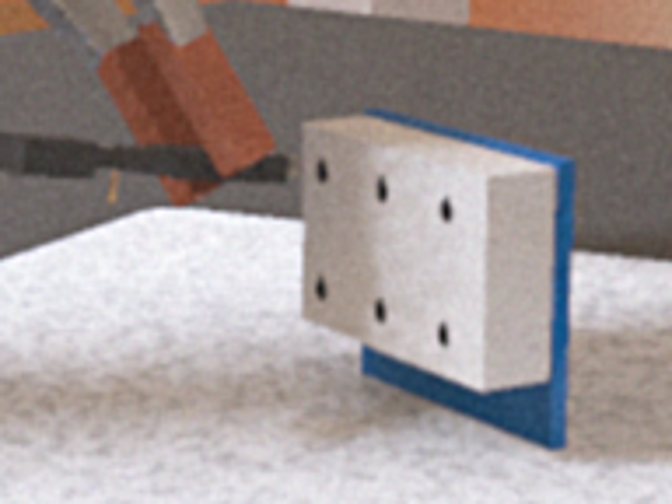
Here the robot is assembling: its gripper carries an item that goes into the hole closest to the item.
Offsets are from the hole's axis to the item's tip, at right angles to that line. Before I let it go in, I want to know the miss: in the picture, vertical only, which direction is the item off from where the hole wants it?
Up
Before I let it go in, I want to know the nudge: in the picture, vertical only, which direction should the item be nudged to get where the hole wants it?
Down
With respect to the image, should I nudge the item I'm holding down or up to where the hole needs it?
down
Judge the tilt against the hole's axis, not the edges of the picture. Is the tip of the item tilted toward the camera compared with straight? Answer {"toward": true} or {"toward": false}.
{"toward": false}
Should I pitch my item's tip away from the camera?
No.
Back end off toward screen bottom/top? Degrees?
Toward screen top, 7°
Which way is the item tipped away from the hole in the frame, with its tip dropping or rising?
dropping
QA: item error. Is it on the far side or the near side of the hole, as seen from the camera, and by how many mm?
Far side, 7 mm
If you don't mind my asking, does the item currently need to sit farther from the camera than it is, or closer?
closer
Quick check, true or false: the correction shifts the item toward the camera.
True
